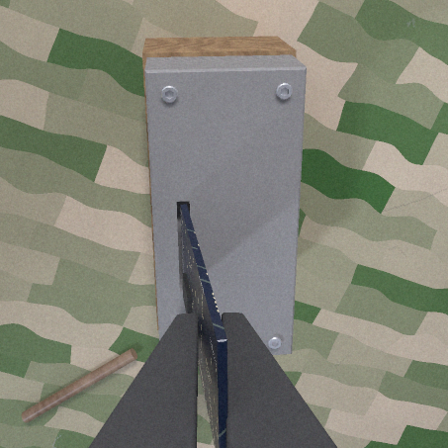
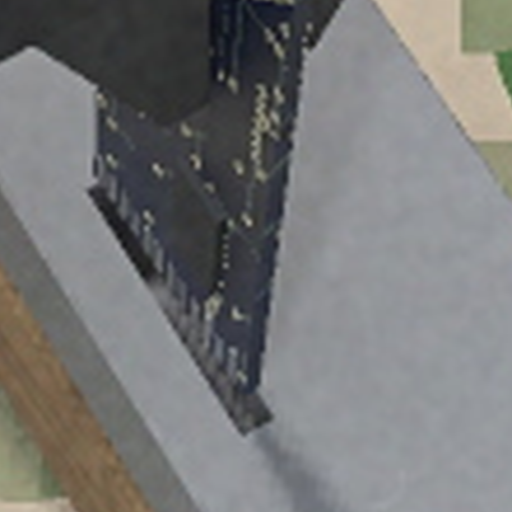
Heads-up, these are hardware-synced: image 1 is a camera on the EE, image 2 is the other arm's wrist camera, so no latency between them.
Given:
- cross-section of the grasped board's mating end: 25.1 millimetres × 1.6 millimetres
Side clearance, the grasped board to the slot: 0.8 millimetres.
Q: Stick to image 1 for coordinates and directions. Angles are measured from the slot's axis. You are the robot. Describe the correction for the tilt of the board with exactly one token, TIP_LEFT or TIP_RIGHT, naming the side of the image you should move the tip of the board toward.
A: TIP_RIGHT

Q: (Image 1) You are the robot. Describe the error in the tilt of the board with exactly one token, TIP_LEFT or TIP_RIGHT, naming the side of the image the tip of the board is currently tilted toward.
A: TIP_LEFT

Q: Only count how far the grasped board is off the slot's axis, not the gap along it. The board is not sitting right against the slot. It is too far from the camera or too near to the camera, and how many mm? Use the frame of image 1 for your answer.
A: Too near to the camera, by 1 mm.

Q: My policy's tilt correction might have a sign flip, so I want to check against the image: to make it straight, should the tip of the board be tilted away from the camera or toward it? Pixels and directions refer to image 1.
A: The tip should be tilted toward the camera.

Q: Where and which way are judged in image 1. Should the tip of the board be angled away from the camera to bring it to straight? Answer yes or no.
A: no
